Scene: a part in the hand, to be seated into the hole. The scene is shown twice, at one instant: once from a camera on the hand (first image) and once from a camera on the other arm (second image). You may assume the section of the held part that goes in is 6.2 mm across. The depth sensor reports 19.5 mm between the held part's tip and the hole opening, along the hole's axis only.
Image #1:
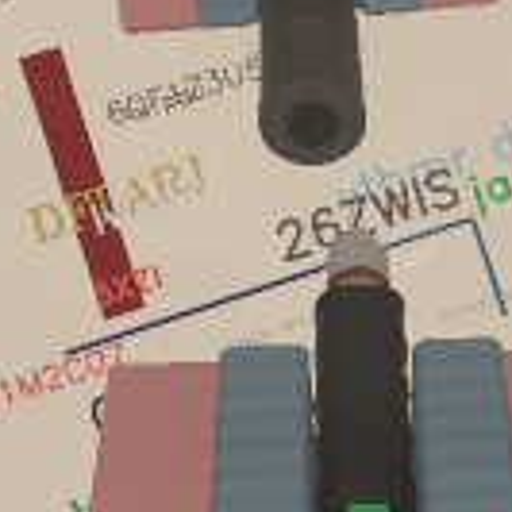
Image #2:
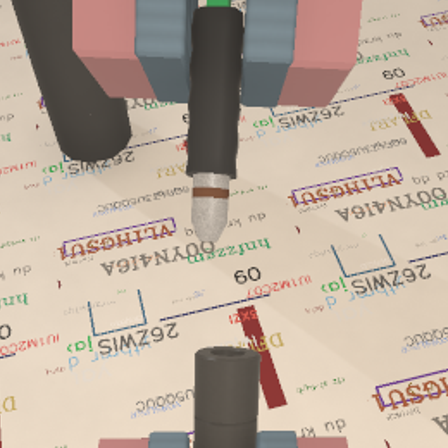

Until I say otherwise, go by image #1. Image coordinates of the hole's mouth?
(312, 126)
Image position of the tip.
(356, 238)
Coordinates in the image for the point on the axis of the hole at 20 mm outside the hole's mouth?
(317, 247)
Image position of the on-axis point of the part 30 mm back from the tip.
(365, 487)
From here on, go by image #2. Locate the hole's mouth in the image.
(227, 352)
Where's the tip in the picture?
(208, 241)
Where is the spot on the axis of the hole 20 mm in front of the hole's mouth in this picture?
(231, 238)
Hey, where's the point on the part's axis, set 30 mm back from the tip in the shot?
(217, 48)
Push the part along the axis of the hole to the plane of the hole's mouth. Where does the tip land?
(205, 352)
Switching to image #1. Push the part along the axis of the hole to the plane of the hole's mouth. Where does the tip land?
(348, 120)
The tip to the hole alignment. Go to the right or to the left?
left
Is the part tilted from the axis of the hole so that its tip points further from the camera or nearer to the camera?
nearer
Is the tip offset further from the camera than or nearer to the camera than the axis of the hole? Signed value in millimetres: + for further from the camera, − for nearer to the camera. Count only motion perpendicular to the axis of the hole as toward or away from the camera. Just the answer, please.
-0.5
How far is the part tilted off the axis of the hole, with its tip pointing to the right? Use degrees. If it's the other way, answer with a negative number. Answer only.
+1
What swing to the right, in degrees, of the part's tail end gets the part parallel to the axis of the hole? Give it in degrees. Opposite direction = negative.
+1
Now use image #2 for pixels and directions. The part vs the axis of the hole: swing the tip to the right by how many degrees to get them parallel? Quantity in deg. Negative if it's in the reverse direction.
+2
